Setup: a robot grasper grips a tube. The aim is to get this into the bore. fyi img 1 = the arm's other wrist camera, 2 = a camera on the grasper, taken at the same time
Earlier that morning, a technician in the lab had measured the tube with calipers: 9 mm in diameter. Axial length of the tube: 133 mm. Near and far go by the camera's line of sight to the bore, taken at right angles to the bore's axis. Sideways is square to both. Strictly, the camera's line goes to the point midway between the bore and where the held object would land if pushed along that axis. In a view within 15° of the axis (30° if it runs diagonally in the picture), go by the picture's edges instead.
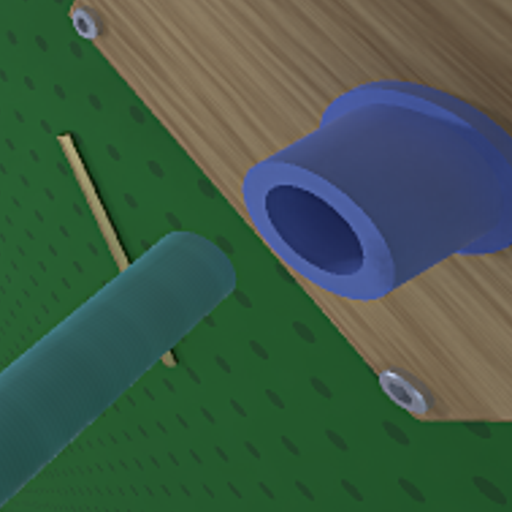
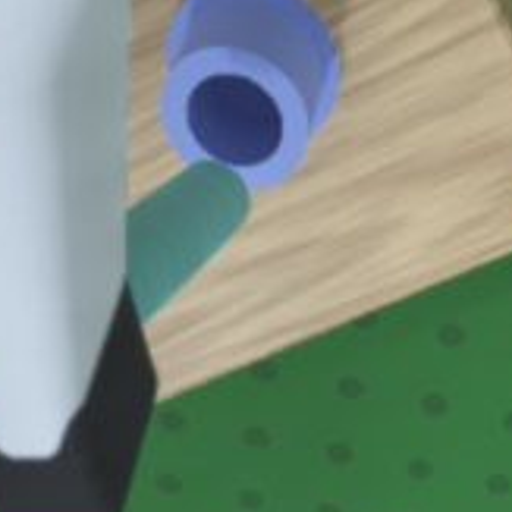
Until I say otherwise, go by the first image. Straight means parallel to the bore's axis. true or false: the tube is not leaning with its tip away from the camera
false

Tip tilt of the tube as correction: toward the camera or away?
As correction, the tip should be tilted 15.6° toward the camera.

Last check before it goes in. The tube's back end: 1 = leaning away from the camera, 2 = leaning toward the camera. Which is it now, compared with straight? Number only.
2

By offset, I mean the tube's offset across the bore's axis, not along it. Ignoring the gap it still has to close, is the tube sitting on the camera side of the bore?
No

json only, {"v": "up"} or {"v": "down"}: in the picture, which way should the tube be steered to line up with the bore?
{"v": "down"}

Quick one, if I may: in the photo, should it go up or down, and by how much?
Down, 3.0 mm

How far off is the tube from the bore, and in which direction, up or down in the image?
3.0 mm up

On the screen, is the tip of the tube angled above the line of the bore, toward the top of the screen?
Yes

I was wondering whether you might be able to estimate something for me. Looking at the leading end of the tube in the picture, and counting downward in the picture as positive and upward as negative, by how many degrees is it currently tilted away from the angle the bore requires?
-7.9°
